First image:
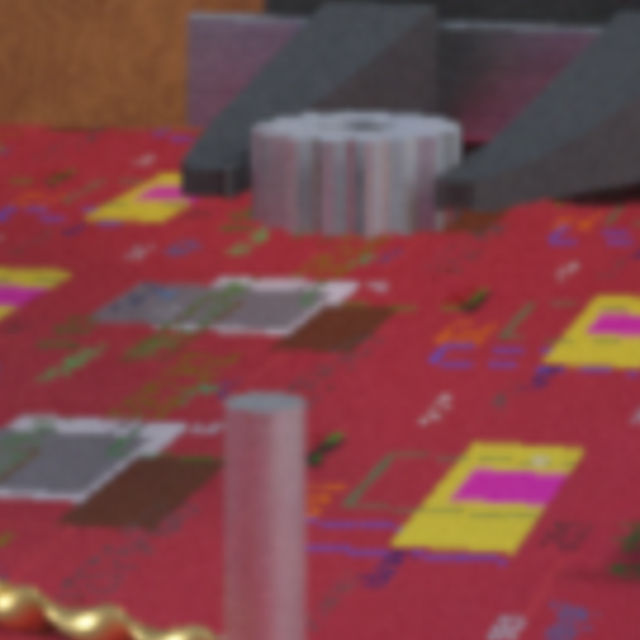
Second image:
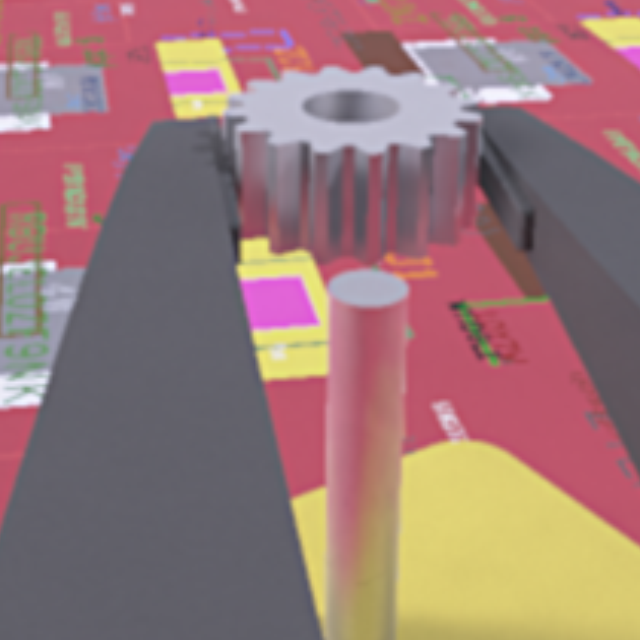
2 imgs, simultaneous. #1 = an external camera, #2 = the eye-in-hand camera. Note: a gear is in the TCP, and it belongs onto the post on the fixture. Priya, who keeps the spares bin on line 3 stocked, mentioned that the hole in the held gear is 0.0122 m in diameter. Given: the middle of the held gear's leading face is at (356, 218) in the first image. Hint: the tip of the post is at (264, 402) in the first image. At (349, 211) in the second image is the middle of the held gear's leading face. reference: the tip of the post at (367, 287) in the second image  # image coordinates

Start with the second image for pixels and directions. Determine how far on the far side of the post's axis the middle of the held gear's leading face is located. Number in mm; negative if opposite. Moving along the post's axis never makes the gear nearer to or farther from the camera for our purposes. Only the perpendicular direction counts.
-24.8
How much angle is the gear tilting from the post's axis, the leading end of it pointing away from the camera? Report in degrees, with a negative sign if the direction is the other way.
0
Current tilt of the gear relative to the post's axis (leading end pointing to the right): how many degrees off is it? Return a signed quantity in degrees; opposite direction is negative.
0
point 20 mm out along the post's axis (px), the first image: (264, 265)
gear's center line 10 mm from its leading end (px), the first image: (356, 152)
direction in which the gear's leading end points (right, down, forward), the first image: [0.00, 1.00, 0.01]
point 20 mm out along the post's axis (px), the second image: (370, 161)
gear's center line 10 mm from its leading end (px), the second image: (350, 137)
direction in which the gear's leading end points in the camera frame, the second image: [0.01, 0.93, 0.35]
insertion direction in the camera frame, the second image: [0.01, 0.93, 0.35]
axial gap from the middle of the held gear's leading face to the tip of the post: 23.2 mm
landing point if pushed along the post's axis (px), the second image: (347, 373)
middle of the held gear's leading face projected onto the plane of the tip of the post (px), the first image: (356, 370)
